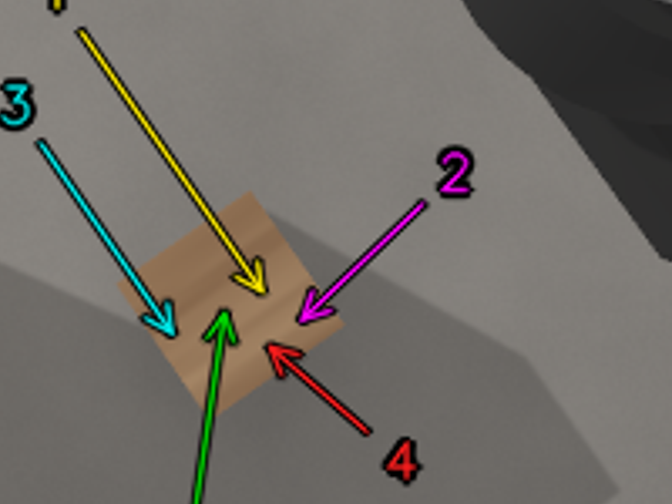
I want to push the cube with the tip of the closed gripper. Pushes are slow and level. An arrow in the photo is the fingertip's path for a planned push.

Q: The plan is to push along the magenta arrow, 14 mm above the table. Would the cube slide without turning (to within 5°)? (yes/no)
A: no
